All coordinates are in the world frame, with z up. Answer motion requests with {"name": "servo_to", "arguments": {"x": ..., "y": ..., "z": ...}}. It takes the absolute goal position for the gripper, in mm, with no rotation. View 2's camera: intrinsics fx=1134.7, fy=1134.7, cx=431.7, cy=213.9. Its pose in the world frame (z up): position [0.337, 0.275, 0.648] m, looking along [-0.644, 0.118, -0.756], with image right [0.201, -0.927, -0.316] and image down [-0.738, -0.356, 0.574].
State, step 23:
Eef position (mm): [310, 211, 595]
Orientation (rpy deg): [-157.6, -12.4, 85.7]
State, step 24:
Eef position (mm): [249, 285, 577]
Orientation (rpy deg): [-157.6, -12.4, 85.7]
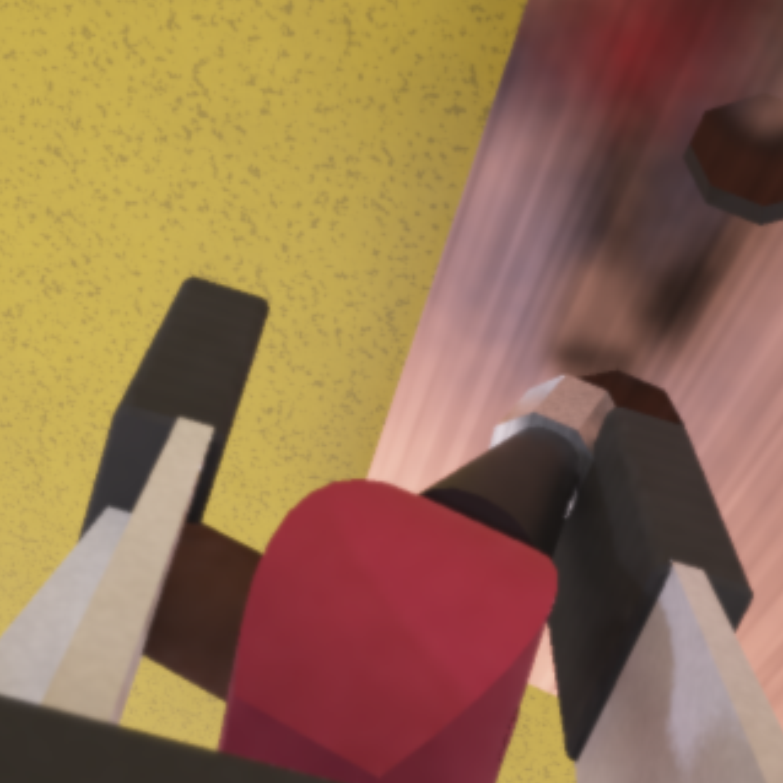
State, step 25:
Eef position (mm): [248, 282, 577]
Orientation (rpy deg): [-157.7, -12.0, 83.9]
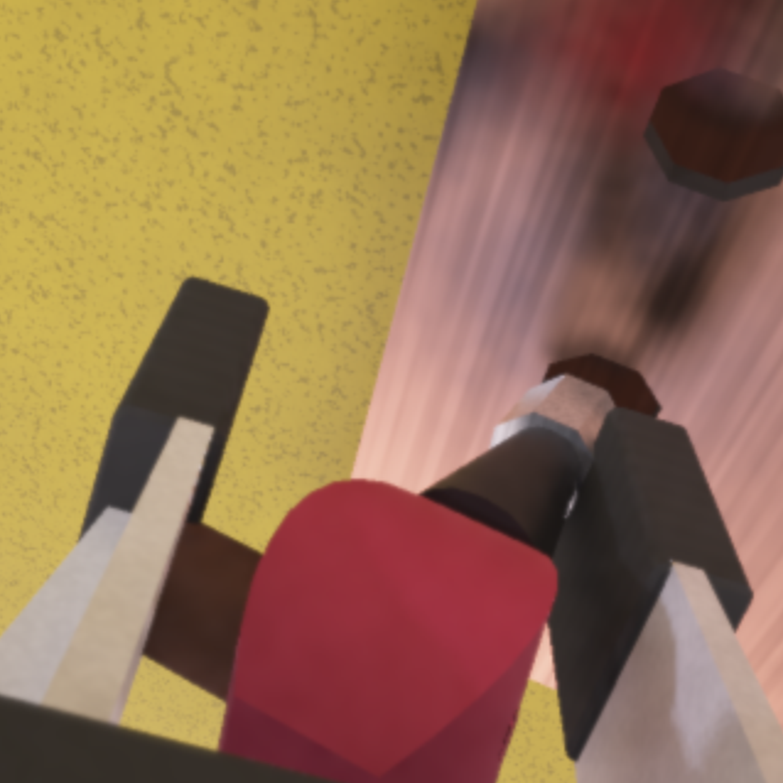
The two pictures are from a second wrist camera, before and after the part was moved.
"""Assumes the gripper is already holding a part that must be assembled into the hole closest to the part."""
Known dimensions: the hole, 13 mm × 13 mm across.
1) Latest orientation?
[-157.7, -12.0, 83.9]
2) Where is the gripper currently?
[248, 282, 577]
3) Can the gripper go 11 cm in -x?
{"name": "servo_to", "arguments": {"x": 138, "y": 282, "z": 577}}
